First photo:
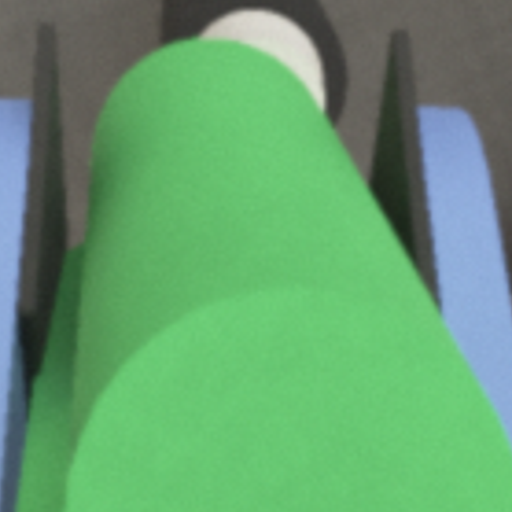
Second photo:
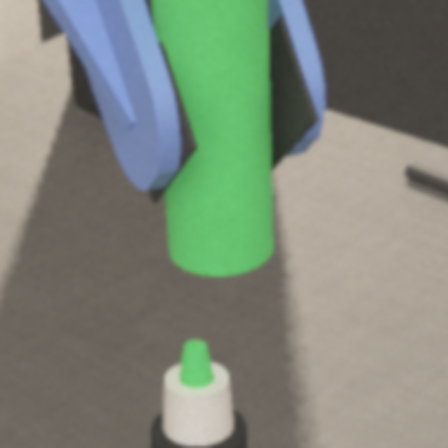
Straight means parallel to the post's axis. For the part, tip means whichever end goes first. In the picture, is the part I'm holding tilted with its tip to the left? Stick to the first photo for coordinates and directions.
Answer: Yes
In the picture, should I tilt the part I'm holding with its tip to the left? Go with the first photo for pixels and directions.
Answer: No
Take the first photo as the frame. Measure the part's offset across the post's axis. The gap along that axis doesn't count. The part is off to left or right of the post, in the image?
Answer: Left
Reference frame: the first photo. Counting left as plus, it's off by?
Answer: 4 mm
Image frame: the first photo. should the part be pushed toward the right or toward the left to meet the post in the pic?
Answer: toward the right
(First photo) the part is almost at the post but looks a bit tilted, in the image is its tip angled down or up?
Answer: its tip is angled down.
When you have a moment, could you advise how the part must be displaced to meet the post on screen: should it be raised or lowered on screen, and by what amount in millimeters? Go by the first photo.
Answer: Lowered, 2 mm
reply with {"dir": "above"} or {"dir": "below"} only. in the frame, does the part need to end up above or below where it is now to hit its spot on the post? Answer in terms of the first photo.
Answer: {"dir": "below"}
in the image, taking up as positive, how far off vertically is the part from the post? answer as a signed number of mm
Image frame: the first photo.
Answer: +2 mm
